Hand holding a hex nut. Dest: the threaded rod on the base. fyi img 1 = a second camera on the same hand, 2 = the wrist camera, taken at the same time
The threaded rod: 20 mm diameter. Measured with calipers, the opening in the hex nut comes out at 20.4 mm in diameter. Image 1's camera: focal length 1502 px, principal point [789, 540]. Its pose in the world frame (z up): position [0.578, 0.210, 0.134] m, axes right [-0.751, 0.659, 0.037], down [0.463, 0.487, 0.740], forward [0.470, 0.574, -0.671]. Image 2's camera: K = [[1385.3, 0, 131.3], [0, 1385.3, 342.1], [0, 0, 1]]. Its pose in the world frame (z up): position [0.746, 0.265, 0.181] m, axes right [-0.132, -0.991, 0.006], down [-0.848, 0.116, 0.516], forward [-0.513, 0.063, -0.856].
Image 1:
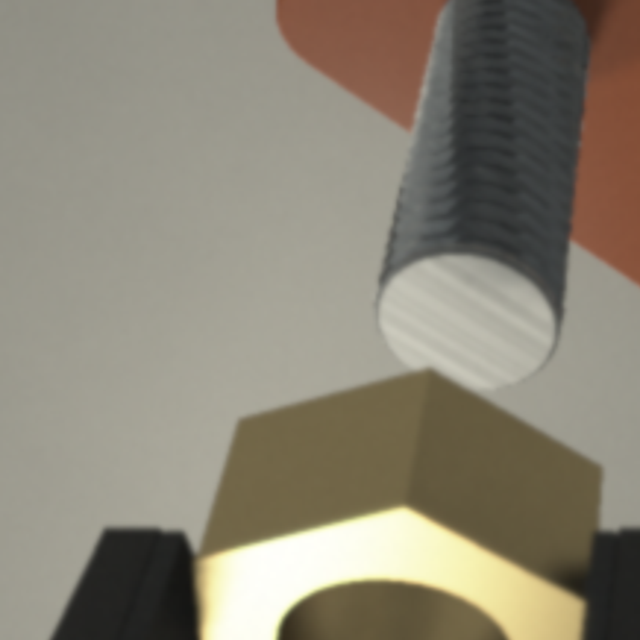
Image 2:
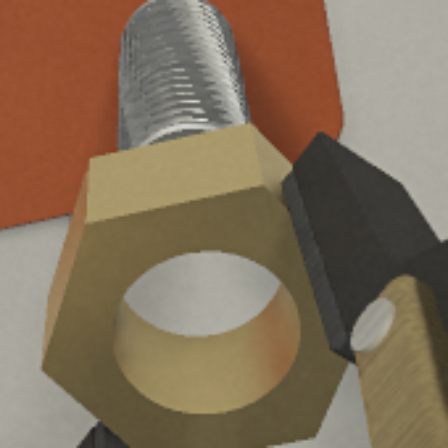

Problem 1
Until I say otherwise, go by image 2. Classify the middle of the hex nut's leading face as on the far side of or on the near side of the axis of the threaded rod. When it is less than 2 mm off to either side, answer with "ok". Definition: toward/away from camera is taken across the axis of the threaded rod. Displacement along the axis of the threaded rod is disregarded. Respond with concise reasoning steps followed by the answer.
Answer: Image 2: leading end at [199, 262], threaded rod at [191, 191]
Image 1: leading end at [420, 510], threaded rod at [467, 325]
Let g be the gap along the axis, d the offset away from image 2's camera, and s the offset to the right in image 2
s ≈ 0.1 mm
In image 2 it looks 8.3 mm out along the axis: 0.42 g + 0.91 d = 8.3
In image 1 it looks 17.8 mm out along the axis: 0.65 g - 0.63 d - 0.42 s = 17.8
Solving: g = 25.1 mm, d = -2.5 mm
So: near side
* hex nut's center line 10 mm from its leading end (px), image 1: [406, 591]
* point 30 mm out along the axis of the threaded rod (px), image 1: [432, 537]
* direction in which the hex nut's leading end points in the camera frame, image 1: [-0.04, -0.74, 0.67]
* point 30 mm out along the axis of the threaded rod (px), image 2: [202, 301]
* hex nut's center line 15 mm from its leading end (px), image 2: [205, 326]
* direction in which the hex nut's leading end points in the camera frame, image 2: [0.00, -0.52, 0.86]
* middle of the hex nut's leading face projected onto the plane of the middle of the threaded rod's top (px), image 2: [190, 174]
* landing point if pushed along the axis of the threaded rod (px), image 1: [451, 337]
